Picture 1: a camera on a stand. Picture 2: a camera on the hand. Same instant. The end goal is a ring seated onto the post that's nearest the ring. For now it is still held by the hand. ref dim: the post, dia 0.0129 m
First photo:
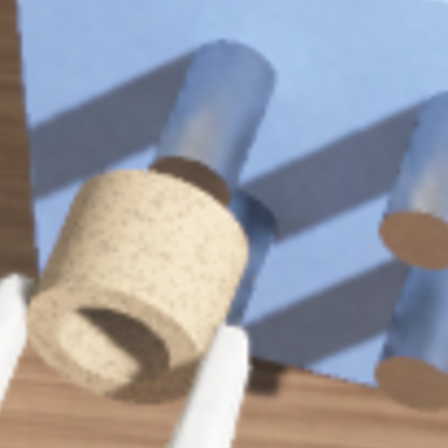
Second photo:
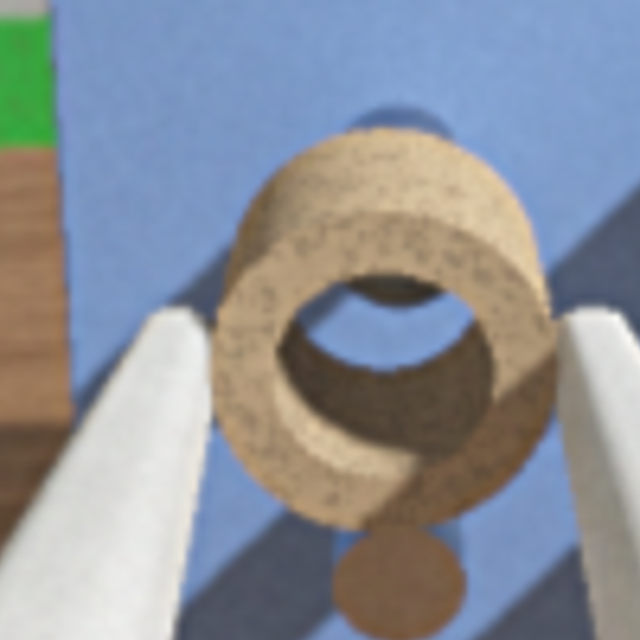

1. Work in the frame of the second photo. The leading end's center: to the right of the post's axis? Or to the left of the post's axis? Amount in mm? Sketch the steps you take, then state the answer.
Leading end at (384,276), post at (400,243)
Gap along the axis ≈ 9.0 mm
Pushed straight on, it lands at (384,241)
Its miss has a component of 16.4 px to the left
Scale that way ≈ 11.18 px/mm
Offset = 16.4 / 11.18 = 1.5 mm
So: Left, 1.5 mm
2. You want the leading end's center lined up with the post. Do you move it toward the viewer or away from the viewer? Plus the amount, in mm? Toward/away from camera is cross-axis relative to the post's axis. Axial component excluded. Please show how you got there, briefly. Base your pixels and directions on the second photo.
The second photo: leading end at (384,276), post at (400,243)
The first photo: leading end at (160,230), post at (188,186)
Let g be the gap along the axis, d the offset away from the second photo's camera, and s the offset to the right in the second photo
s ≈ -1.5 mm
In the second photo it looks 2.8 mm out along the axis: 0.34 g + 0.94 d + 0.01 s = 2.8
In the first photo it looks 7.3 mm out along the axis: 0.8 g + 0.57 d - 0.16 s = 7.3
Solving: g = 9.0 mm, d = -0.3 mm
So: Away, 0.3 mm
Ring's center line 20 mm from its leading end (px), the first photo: (116,337)
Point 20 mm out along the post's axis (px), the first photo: (146,291)
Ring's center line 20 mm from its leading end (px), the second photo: (383,369)
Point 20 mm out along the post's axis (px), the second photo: (402,326)
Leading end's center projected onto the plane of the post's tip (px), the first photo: (179,183)
